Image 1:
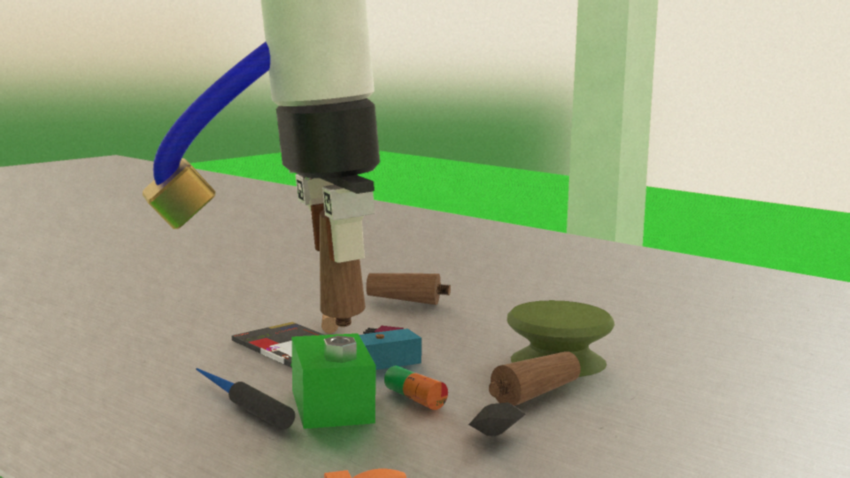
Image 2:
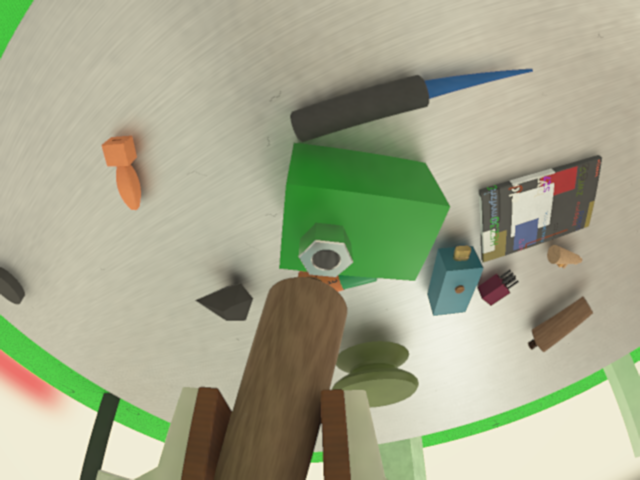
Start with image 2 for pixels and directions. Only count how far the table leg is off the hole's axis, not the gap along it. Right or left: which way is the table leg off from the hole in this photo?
It's off to the left.
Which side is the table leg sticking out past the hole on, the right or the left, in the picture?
left
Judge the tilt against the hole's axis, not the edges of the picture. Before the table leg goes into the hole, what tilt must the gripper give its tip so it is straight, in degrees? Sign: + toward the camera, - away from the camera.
+6°
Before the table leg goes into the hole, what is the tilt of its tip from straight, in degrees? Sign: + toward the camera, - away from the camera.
-6°
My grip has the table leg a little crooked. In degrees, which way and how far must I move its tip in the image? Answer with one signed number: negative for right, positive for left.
9°
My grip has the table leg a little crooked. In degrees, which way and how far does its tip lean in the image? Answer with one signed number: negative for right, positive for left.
-9°
